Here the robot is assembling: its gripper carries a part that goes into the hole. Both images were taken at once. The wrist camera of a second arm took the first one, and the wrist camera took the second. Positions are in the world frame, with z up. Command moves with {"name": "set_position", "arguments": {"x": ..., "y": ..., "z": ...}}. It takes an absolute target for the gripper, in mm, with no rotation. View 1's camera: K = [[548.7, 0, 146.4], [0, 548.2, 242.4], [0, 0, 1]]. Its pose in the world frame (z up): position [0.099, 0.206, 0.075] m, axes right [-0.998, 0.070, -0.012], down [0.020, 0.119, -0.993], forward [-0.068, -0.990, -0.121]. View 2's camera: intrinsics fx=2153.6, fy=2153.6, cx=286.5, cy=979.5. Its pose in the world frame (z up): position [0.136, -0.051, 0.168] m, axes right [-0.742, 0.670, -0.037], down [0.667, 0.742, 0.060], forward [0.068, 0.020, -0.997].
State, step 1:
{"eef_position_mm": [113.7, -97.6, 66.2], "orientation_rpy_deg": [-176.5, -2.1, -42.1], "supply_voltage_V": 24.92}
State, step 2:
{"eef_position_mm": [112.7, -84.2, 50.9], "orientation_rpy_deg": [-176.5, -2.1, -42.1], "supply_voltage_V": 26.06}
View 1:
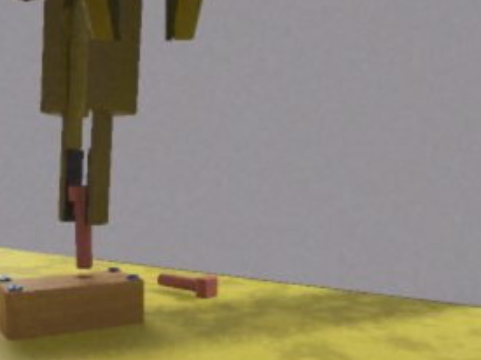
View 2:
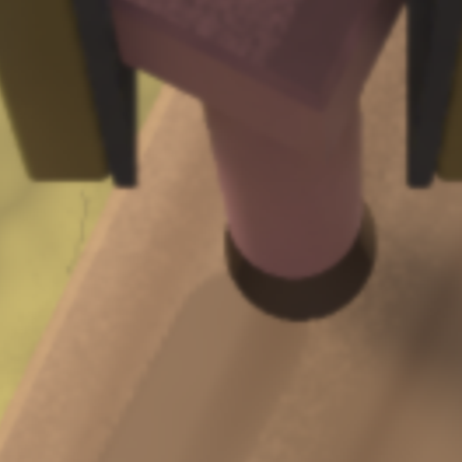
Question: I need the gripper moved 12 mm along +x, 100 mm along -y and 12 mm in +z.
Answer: {"name": "set_position", "arguments": {"x": 124.7, "y": -184.2, "z": 62.9}}
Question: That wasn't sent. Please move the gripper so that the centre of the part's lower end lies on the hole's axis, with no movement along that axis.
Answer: {"name": "set_position", "arguments": {"x": 113.0, "y": -83.5, "z": 50.9}}
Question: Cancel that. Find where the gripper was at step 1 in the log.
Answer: [113.7, -97.6, 66.2]
